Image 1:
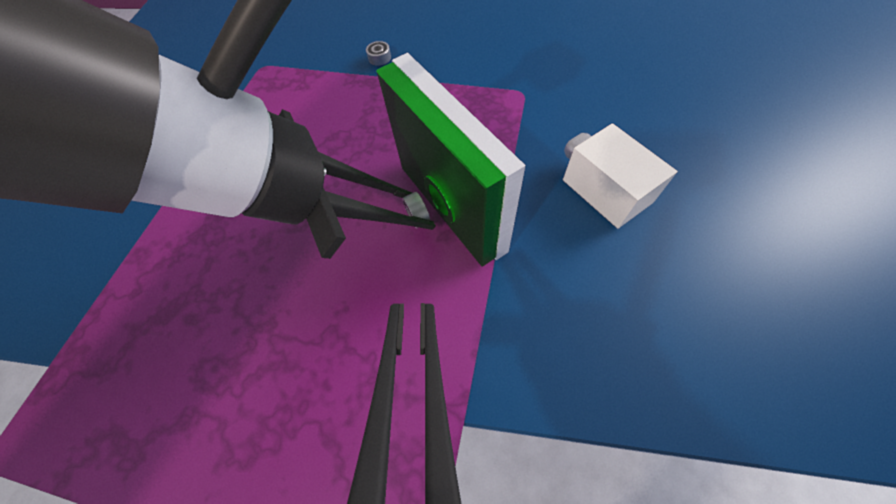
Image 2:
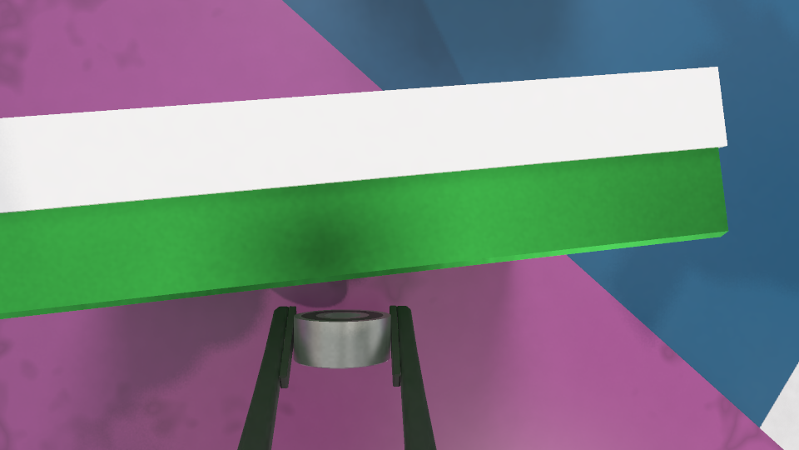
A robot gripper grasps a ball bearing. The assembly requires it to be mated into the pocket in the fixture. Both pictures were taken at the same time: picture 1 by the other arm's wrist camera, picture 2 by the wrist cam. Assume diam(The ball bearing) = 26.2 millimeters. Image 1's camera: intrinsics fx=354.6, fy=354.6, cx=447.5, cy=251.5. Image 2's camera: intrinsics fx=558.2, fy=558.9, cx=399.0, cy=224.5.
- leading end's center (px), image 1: (422, 207)
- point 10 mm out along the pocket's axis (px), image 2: (357, 308)
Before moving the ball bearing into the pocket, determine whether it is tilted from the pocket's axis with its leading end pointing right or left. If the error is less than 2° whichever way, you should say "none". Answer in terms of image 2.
right
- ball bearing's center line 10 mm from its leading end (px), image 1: (411, 212)
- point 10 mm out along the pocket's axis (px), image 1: (426, 207)
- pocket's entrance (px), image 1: (437, 200)
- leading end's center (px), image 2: (342, 315)
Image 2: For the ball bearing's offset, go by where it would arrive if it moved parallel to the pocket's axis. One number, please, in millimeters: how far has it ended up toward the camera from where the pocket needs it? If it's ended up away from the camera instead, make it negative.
-3 mm
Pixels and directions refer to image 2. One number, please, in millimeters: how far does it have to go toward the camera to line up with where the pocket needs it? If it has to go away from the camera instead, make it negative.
+3 mm
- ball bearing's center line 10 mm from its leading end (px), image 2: (342, 352)
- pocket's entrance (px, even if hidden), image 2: (353, 271)
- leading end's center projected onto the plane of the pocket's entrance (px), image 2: (338, 272)
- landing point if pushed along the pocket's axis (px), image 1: (435, 199)
